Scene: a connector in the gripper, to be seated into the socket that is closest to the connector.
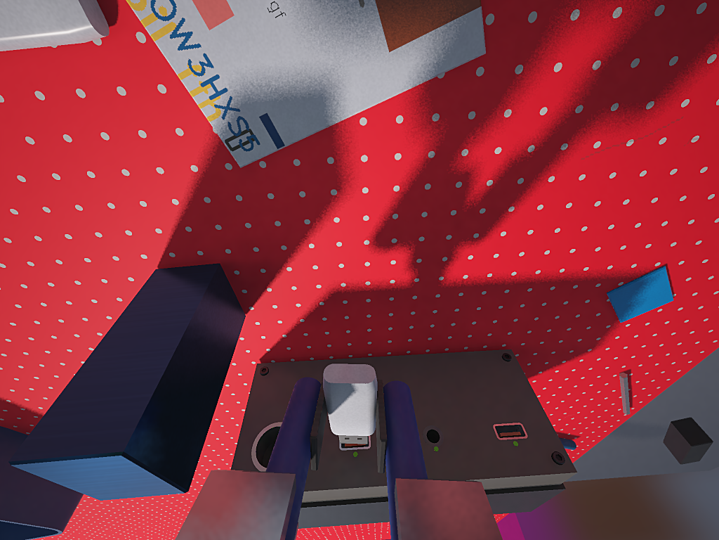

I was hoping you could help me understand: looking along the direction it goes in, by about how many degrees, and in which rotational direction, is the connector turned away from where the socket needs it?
5° clockwise
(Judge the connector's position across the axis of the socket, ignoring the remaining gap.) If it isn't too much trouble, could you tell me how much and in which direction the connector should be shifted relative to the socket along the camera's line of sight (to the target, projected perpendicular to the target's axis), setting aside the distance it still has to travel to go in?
2.7 mm away from the camera
